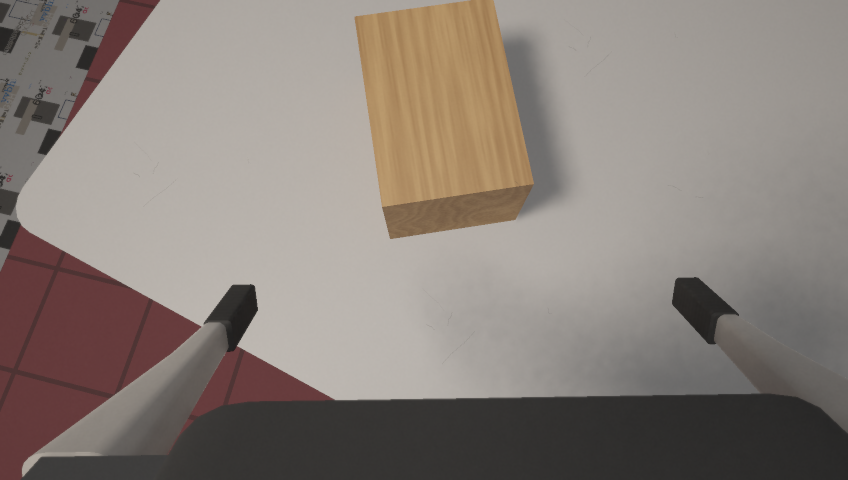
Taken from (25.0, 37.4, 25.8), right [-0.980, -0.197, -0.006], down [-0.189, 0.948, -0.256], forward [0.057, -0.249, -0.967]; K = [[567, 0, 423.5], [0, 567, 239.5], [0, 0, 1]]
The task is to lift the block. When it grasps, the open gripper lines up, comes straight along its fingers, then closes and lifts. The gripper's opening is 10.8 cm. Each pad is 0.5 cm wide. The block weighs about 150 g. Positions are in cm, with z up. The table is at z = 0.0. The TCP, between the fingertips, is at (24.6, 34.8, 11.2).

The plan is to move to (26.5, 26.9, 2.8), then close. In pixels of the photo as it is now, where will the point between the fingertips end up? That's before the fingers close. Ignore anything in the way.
(442, 142)

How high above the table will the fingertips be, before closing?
2.8 cm

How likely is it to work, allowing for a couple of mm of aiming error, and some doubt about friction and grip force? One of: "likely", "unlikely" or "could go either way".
likely

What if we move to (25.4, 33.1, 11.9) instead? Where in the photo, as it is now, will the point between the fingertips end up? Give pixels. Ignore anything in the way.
(445, 218)
